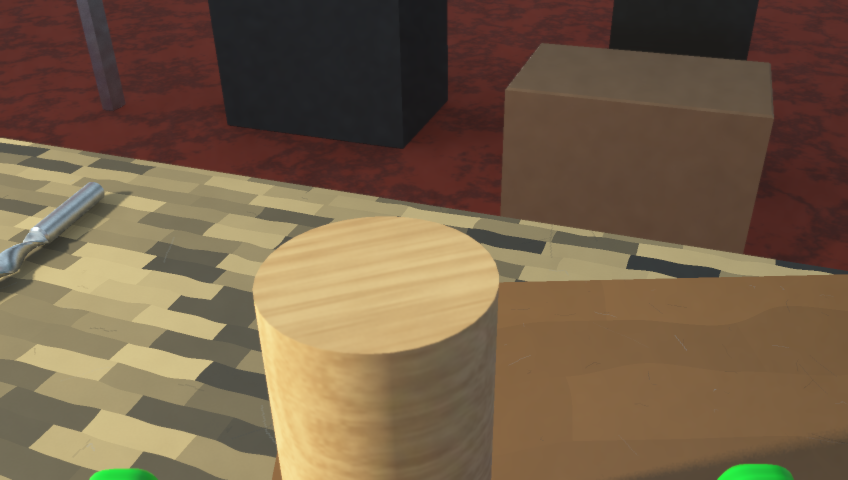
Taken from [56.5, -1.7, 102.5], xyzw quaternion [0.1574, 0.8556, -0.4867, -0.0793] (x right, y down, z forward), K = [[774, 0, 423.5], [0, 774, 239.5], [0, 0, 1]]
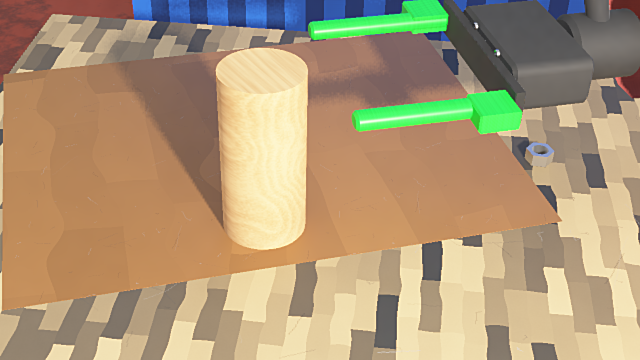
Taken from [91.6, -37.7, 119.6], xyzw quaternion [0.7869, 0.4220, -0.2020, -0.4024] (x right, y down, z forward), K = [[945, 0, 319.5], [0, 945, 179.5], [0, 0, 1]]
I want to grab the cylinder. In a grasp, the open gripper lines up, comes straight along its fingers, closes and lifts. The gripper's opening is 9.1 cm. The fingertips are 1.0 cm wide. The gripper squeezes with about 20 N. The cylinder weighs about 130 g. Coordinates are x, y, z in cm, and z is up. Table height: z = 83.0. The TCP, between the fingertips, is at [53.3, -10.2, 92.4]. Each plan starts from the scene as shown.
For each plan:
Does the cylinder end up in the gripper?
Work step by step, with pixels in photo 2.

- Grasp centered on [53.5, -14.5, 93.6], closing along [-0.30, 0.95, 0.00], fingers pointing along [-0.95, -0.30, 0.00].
Open fingertips: [209, 111] and [320, 46]
Their height above the table: 10.6 cm
Way in: clear.
The fingers overlap it by 1.9 cm from their tips.
Width at the pads: 4.7 cm
Once gripped, the pads press on it about 15° from head-on.
Weight: about 130 g
Center of mass: [263, 150]
The pads can hold that.
Answer: Yes

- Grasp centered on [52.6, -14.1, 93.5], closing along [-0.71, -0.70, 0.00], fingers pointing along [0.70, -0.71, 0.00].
Open fingertips: [186, 59] and [347, 78]
Their height above the table: 10.5 cm
Way in: clear.
The fingers overlap it by 2.0 cm from their tips.
Width at the pads: 4.7 cm
Once gripped, the pads press on it about 20° from head-on.
Weight: about 130 g
Center of mass: [263, 150]
The pads can hold that.
Answer: Yes
